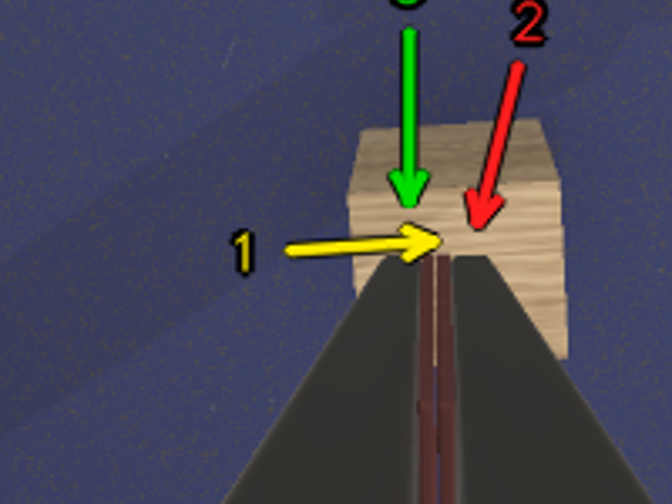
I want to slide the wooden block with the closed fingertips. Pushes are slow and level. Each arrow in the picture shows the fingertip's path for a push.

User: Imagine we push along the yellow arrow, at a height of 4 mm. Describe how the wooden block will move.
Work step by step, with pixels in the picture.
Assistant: The push goes from (290, 250) to (433, 241).
In the picture, it goes mostly right.
The center of mass is at (457, 235). Projected to the push's height, it's at (455, 205).
The push's line passes below the center of mass.
Pushing right, below the center of mass, turns it counterclockwise.
Answer: It slides, and turns counterclockwise by about 20° (seen from above).
